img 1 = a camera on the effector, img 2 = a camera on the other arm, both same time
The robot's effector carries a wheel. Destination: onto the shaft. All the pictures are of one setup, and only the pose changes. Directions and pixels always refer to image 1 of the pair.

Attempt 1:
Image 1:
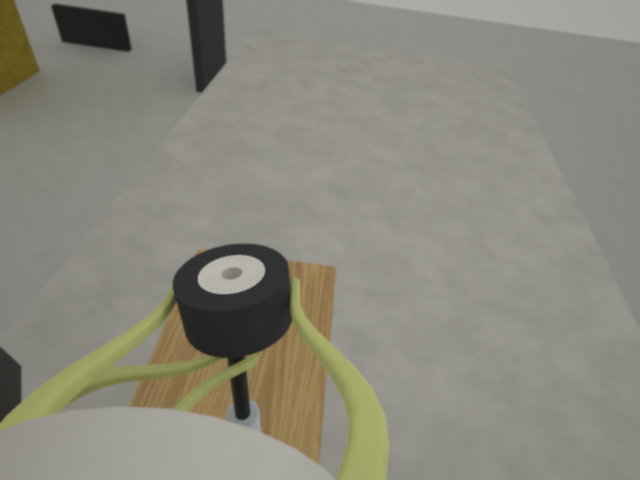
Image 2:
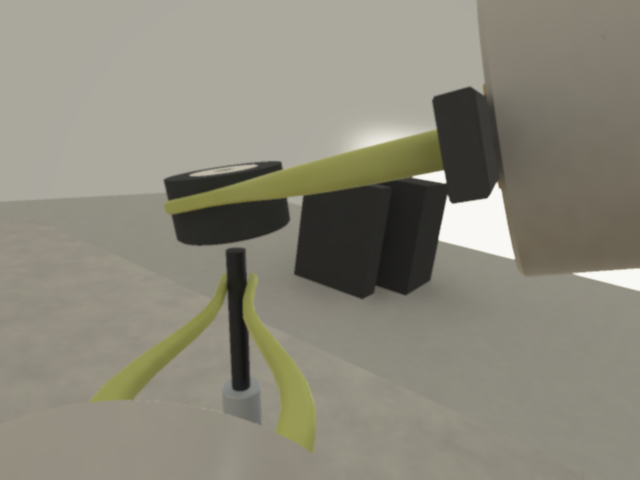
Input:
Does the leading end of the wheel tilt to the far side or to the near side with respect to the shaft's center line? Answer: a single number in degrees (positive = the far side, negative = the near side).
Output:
-7

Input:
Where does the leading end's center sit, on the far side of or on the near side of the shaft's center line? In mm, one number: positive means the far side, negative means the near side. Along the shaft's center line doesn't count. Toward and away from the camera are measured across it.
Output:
1

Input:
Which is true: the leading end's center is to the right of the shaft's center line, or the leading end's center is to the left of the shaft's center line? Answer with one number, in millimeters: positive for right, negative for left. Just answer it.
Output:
3

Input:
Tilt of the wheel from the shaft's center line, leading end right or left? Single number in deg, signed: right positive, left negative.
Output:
3

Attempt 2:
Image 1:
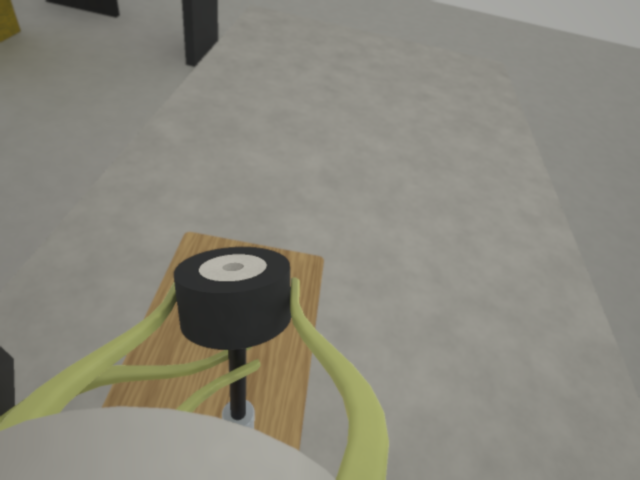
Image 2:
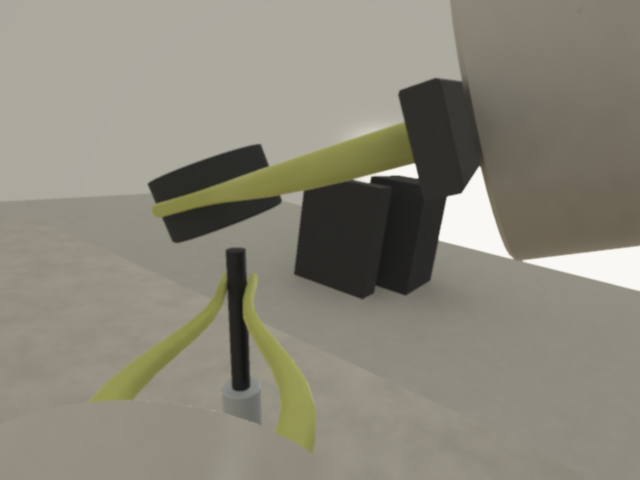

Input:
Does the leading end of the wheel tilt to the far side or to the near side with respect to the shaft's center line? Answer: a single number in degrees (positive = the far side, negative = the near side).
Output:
-20

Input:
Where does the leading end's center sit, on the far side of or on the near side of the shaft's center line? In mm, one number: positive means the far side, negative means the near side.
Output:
2

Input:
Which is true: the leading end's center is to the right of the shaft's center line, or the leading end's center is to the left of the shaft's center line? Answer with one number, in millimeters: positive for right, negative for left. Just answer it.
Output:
0

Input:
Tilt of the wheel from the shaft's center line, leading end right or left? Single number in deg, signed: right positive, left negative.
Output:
3

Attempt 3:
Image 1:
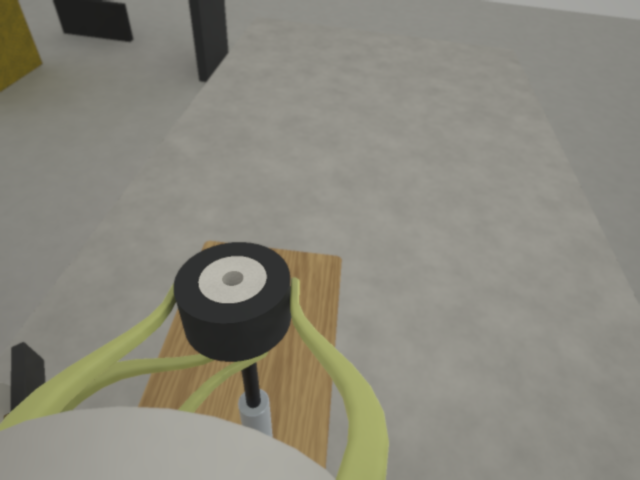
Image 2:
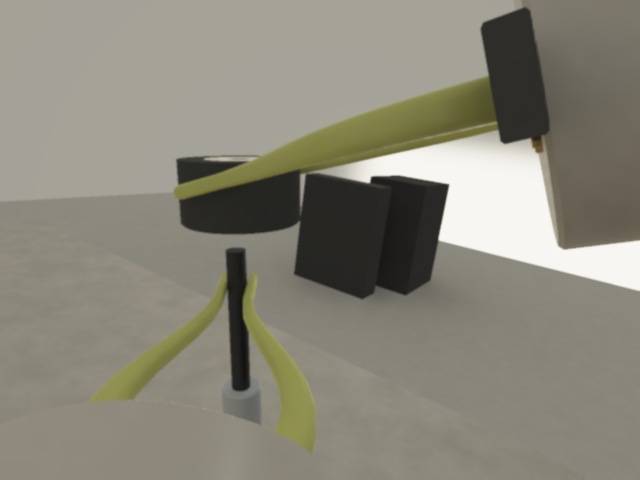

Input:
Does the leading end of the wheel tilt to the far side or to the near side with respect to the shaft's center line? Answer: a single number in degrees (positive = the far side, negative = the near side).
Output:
0

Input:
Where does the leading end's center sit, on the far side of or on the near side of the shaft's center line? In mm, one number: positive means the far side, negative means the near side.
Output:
-3

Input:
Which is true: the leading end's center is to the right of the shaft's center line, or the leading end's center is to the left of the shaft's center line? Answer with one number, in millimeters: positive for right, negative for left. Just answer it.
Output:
-1

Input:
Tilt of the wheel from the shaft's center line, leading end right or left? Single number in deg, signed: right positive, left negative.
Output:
0

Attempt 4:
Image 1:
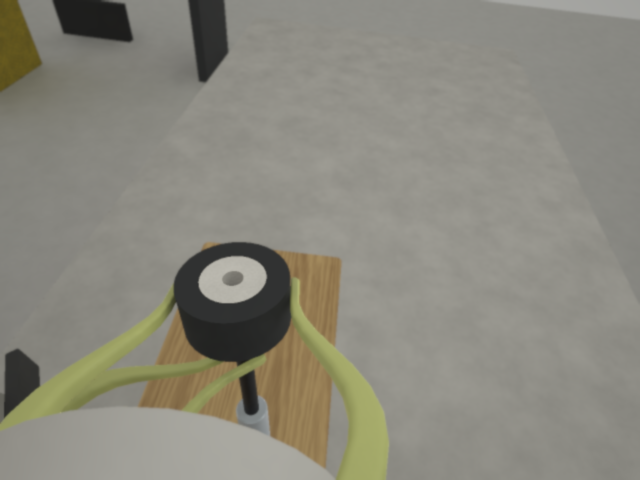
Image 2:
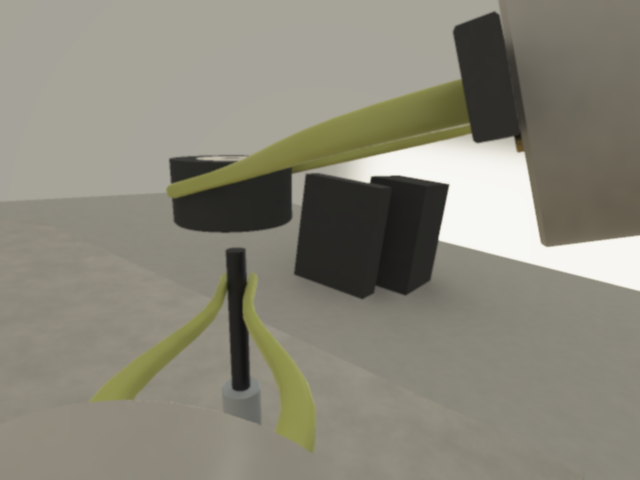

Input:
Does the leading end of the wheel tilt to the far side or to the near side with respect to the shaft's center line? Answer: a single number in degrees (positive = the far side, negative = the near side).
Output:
0

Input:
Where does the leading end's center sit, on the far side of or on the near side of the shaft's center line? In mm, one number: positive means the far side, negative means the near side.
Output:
0

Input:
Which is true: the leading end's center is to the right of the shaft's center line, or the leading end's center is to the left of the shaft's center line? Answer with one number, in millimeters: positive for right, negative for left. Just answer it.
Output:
0

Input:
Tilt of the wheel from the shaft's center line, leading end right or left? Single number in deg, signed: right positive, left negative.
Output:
0

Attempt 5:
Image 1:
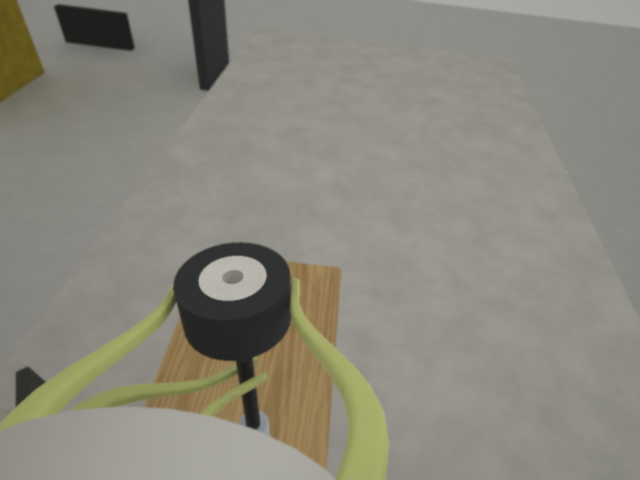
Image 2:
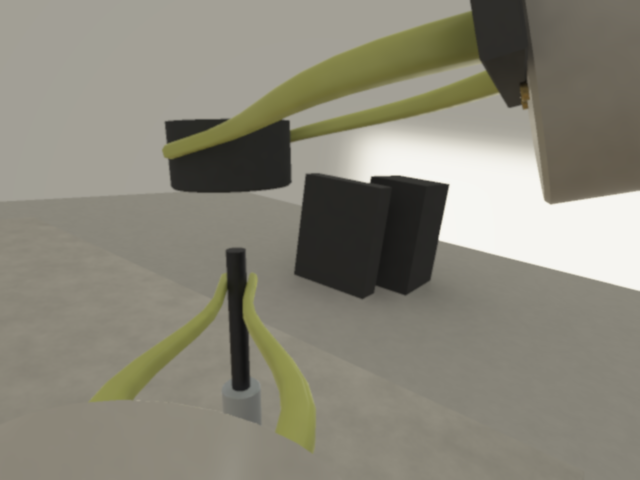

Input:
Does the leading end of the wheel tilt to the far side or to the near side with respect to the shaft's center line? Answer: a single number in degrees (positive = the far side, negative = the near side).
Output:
-2

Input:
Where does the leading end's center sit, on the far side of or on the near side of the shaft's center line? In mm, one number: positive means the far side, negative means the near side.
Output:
0

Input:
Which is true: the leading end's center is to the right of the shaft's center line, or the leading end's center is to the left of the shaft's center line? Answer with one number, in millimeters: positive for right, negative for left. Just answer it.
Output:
0

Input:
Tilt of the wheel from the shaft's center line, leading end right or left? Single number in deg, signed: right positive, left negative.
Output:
0
